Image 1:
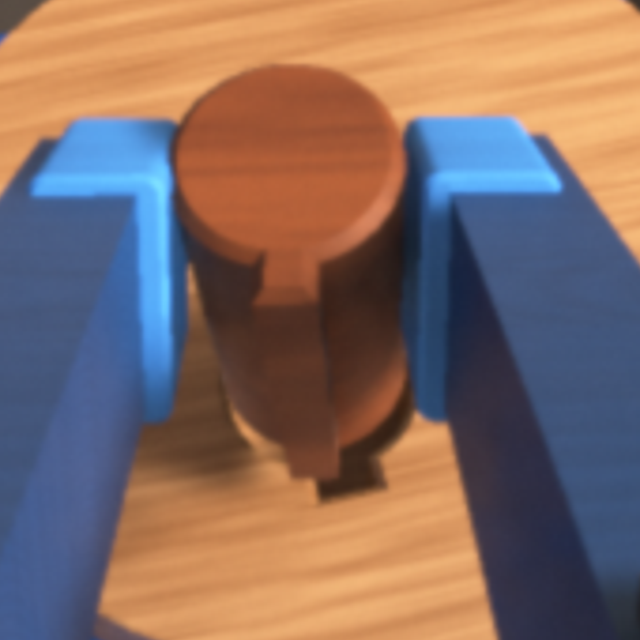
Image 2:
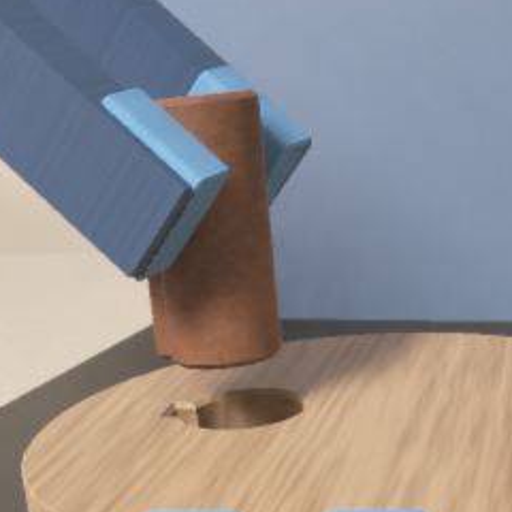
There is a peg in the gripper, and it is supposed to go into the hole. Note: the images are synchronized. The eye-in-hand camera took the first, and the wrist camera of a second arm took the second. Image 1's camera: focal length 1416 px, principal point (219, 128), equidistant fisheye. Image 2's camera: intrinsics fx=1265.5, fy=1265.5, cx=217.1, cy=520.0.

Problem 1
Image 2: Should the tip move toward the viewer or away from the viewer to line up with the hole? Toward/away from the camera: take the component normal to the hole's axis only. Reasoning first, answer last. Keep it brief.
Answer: Image 2: tip at (227, 357), hole at (243, 408)
Image 1: tip at (314, 369), hole at (319, 381)
Let g be the gap along the axis, d the offset away from image 2's camera, and s the offset to the right in image 2
s ≈ -2.0 mm
In image 2 it looks 8.9 mm out along the axis: 0.95 g + 0.3 d = 8.9
In image 1 it looks -0.6 mm across the axis (right is positive): -0.87 d - 0.5 s = -0.6
Solving: g = 8.8 mm, d = 1.8 mm
=> toward
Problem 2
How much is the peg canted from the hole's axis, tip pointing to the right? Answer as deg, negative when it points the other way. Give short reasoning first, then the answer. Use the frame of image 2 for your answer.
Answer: Tip at (227, 357)
30 mm back along its center line: (208, 180)
If it were straight, that would be at (208, 181)
The difference has a component of 0.5 px to the right
At about 6.06 px/mm, that's 0.5 / 6.06 = 0.1 mm
Its back end leans asin(0.1 / 30) = 0° that way
=> 0
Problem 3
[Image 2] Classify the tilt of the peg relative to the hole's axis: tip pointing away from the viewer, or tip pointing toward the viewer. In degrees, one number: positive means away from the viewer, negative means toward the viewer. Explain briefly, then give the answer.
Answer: If it were straight, the peg would be seen about 75° from end-on
It's seen about 78° from end-on
Its back end leans 78 - 75 = 3° away from the viewer, so its tip points toward the viewer
=> -3
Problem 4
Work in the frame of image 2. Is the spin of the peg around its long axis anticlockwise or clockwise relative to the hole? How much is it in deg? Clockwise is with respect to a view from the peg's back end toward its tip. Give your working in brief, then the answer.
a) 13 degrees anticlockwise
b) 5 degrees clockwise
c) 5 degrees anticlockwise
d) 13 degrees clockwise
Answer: Across its tip, its midline runs from (177, 357) to (279, 358)
Matched to the hole, that would run from (172, 360) to (283, 355)
So it's rolled about 13° clockwise
=> d
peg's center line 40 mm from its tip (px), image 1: (286, 176)
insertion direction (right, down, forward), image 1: [0.06, 0.57, 0.82]
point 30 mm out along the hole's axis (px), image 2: (225, 236)
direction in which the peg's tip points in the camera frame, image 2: [0.11, 0.94, 0.33]
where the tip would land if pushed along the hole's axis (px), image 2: (232, 406)
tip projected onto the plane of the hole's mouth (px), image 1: (314, 402)
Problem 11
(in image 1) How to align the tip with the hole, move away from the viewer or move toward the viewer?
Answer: away
